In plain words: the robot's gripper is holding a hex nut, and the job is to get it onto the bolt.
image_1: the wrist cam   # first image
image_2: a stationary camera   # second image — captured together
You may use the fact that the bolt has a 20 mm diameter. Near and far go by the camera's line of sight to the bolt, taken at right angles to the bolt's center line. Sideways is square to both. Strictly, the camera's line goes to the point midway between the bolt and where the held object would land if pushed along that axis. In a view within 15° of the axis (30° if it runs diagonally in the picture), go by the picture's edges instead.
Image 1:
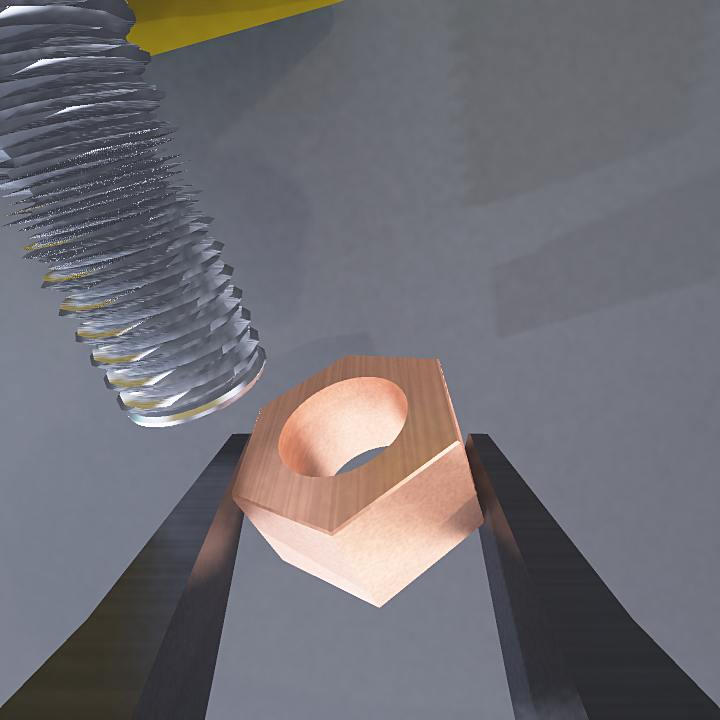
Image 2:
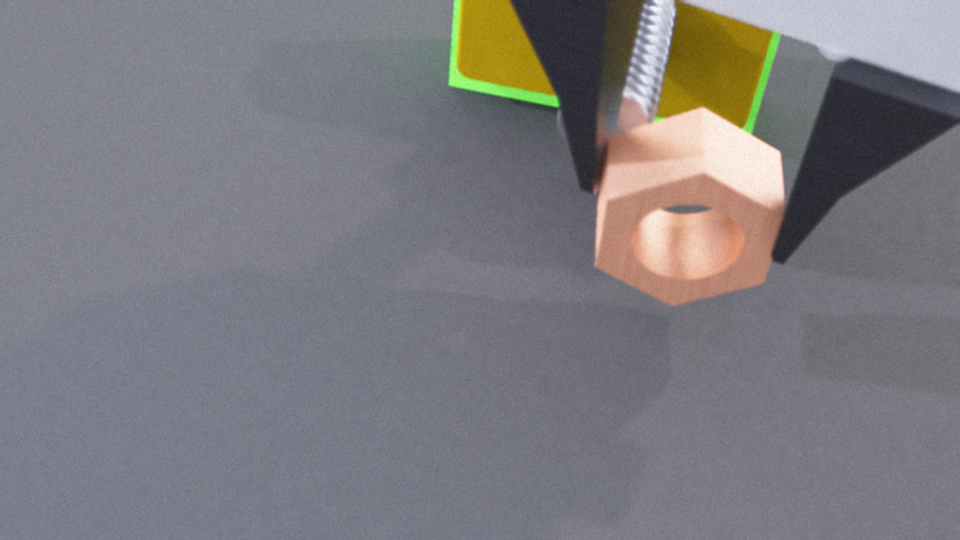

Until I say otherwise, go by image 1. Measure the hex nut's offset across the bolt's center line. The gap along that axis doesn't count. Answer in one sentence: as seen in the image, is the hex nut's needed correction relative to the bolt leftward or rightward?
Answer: Its needed correction is leftward.

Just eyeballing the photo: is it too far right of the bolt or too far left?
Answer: It's too far right.

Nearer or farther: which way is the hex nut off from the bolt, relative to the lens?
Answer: Nearer

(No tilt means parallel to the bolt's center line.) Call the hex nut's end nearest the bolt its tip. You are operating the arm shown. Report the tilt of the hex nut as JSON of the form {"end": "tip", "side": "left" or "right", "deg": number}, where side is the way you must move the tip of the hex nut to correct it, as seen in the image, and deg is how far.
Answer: {"end": "tip", "side": "right", "deg": 8}

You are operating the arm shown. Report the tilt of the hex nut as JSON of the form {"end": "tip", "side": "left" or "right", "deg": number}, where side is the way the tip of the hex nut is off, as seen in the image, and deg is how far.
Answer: {"end": "tip", "side": "left", "deg": 8}

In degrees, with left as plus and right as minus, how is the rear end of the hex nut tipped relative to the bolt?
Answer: -8°
